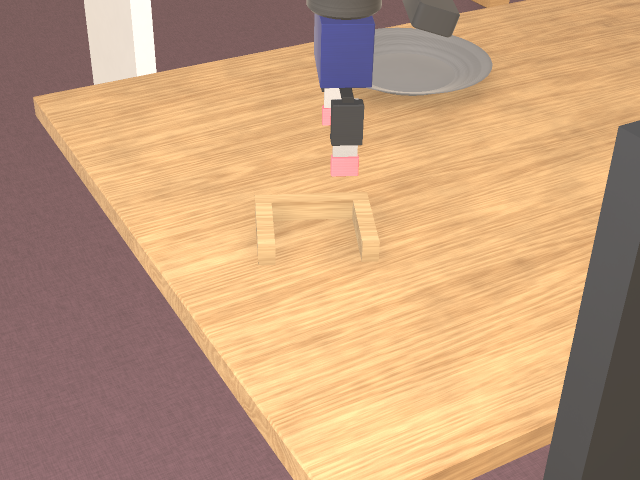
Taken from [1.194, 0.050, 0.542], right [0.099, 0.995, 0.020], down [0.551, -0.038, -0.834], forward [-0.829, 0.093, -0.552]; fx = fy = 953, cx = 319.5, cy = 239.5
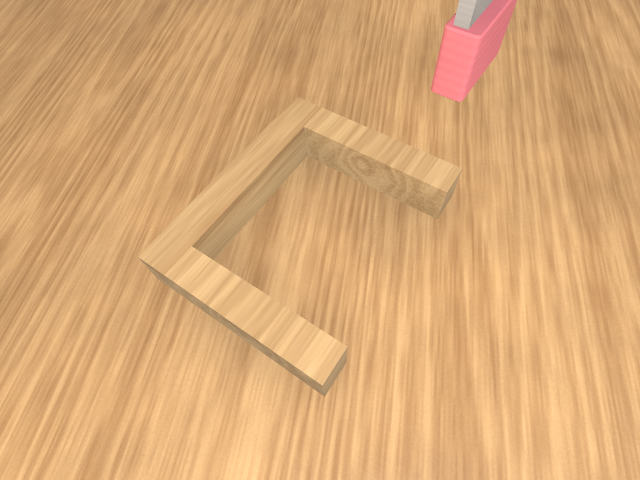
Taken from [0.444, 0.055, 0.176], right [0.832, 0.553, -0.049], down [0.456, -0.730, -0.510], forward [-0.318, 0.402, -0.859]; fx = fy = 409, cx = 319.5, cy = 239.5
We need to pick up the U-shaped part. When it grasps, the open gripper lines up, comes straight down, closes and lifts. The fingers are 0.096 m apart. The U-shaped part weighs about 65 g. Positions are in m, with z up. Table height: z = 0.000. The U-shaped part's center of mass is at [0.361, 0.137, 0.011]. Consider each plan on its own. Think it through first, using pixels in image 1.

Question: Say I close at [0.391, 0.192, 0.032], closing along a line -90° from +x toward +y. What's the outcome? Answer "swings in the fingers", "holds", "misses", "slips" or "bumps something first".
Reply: Open fingertips: [323, 218] and [418, 214]
Their height above the table: 0.032 m
Way in: clear.
Between the pads: nothing. They close 0.010 m short of it.
Answer: misses

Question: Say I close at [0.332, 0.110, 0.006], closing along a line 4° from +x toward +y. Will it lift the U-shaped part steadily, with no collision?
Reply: Open fingertips: [280, 188] and [292, 235]
Their height above the table: 0.006 m
Way in: clear.
The fingers overlap it by 0.017 m from their tips.
Width at the pads: 0.018 m
Once gripped, the pads press on it head-on.
Weight: about 65 g
Center of mass: [313, 220], 0.039 m horizontally from the middle of where it's gripped
The pads can hold that.
Answer: Yes.

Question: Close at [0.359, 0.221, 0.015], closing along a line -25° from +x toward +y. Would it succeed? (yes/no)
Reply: Open fingertips: [380, 236] and [405, 191]
Their height above the table: 0.015 m
Way in: a finger hits the U-shaped part at [367, 233].
Answer: no

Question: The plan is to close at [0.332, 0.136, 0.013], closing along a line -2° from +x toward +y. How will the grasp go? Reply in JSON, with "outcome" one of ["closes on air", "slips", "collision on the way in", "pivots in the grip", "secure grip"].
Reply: Open fingertips: [308, 182] and [313, 229]
Their height above the table: 0.013 m
Way in: clear.
The fingers overlap it by 0.010 m from their tips.
Width at the pads: 0.016 m
Once gripped, the pads press on it head-on.
Weight: about 65 g
Center of mass: [313, 220], 0.028 m horizontally from the middle of where it's gripped
The pads can hold that.
Answer: {"outcome": "secure grip"}

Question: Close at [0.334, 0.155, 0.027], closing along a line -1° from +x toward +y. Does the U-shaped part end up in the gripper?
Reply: Open fingertips: [325, 171] and [332, 217]
Their height above the table: 0.027 m
Way in: clear.
Between the pads: nothing. They close 0.005 m short of it.
Answer: No.

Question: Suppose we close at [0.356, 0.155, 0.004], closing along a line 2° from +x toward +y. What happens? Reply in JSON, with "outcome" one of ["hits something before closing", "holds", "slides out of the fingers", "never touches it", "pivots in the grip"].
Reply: Open fingertips: [323, 199] and [337, 248]
Their height above the table: 0.004 m
Way in: clear.
The fingers overlap it by 0.018 m from their tips.
Width at the pads: 0.019 m
Once gripped, the pads press on it head-on.
Weight: about 65 g
Center of mass: [313, 220], 0.033 m horizontally from the middle of where it's gripped
The pads can hold that.
Answer: {"outcome": "holds"}
